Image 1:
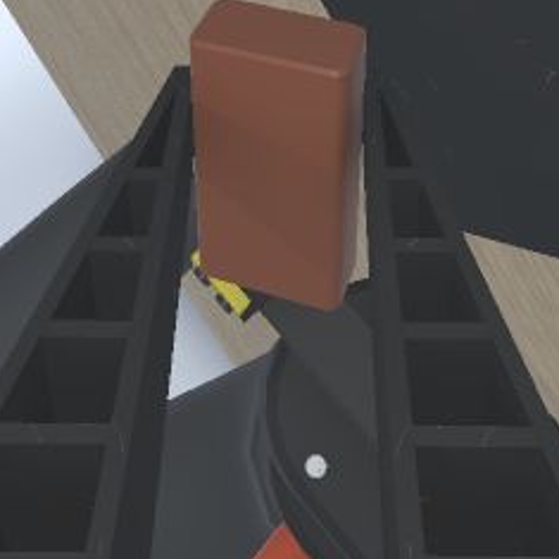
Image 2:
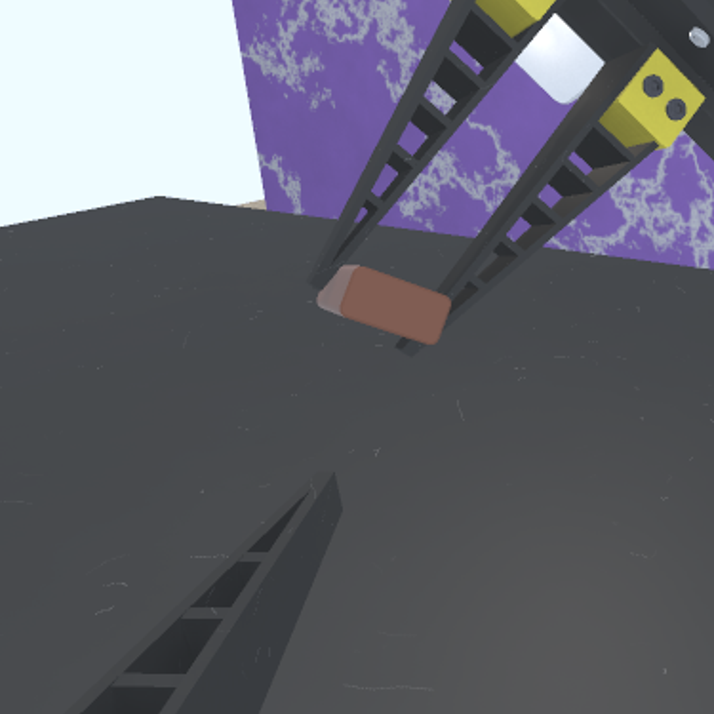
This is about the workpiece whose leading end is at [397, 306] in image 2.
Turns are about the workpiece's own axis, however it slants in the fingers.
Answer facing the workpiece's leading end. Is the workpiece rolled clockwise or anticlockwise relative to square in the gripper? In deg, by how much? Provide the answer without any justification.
18° anticlockwise
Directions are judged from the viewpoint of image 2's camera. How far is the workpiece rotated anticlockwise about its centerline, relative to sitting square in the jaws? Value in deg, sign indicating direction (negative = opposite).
18
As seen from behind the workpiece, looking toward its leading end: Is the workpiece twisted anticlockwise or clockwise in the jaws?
Clockwise
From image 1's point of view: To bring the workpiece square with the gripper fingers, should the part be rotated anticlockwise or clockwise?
Anticlockwise
